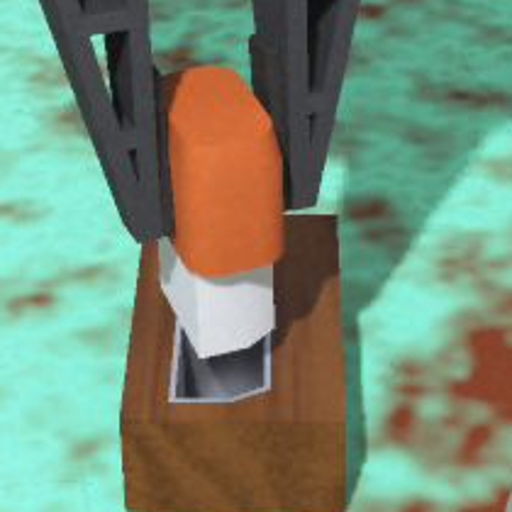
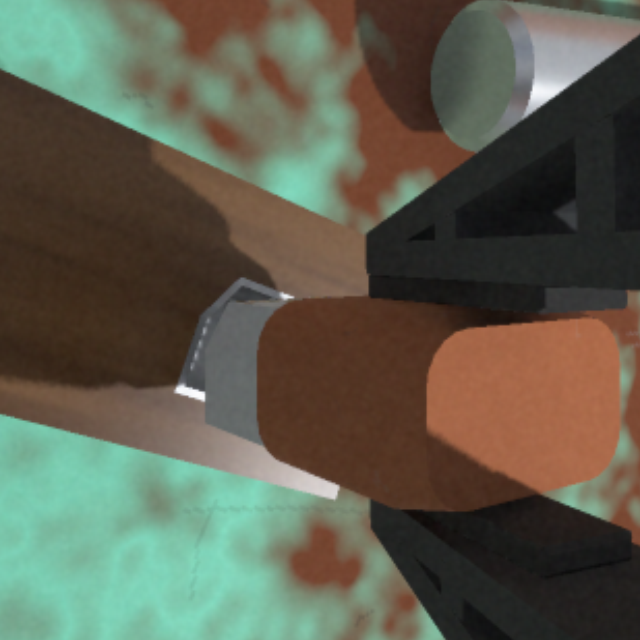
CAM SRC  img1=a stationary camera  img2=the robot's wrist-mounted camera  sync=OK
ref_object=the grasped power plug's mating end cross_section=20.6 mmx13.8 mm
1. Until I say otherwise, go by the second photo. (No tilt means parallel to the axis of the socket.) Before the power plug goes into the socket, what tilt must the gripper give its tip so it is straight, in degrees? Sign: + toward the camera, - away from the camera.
-3°

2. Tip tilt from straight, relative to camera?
3° toward the camera.

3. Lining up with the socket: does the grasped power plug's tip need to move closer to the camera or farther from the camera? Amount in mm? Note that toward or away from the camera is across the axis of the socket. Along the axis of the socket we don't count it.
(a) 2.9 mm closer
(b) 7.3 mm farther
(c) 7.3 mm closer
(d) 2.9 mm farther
d

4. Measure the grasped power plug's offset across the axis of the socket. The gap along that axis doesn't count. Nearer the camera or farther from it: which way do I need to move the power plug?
Farther from it.

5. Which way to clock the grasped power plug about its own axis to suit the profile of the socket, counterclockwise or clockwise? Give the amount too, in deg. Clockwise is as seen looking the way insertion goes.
Clockwise, 21°

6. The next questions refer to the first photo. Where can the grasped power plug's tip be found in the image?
(219, 313)

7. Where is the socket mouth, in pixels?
(221, 359)

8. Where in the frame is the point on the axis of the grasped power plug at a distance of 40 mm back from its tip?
(210, 106)

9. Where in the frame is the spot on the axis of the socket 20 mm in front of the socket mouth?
(217, 258)

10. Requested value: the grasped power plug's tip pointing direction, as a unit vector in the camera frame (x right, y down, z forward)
[0.07, 0.86, 0.50]

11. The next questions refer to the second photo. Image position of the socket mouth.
(273, 355)

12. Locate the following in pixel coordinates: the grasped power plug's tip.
(280, 355)

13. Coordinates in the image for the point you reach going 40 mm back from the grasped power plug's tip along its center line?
(528, 407)

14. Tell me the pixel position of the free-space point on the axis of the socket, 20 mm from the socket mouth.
(357, 371)

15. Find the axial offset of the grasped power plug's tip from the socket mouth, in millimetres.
7.2 mm

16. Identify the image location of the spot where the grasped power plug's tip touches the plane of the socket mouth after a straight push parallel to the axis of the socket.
(253, 350)

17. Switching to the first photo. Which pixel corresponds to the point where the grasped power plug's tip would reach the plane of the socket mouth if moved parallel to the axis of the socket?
(220, 349)

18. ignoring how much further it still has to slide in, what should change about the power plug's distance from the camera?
make it closer

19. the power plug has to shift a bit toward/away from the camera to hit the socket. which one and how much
toward, 2.9 mm
